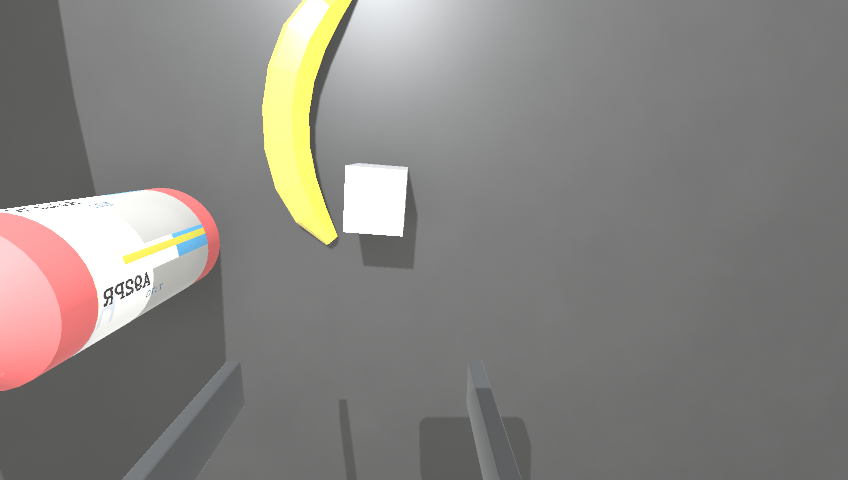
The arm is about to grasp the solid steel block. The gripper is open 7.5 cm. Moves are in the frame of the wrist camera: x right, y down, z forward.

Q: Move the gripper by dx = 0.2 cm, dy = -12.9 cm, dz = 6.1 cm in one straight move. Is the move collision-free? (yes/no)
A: yes

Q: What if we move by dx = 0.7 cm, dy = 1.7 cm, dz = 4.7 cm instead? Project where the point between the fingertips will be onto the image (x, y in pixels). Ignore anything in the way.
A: (389, 381)

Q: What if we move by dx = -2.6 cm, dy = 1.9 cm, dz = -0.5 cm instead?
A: (274, 446)
